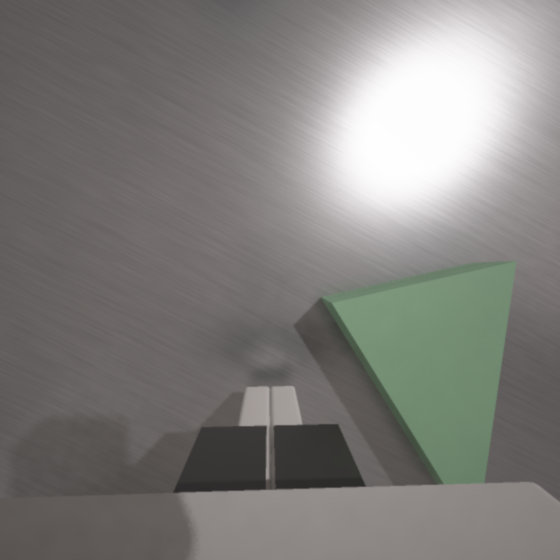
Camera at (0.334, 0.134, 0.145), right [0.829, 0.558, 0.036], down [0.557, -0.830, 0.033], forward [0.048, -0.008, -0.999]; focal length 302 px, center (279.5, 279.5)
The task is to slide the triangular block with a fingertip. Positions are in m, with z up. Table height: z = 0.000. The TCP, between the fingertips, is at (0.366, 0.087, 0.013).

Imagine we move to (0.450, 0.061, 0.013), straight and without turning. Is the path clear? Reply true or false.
true

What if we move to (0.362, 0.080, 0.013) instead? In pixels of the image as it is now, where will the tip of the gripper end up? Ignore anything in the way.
(255, 406)

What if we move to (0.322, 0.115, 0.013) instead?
(223, 290)
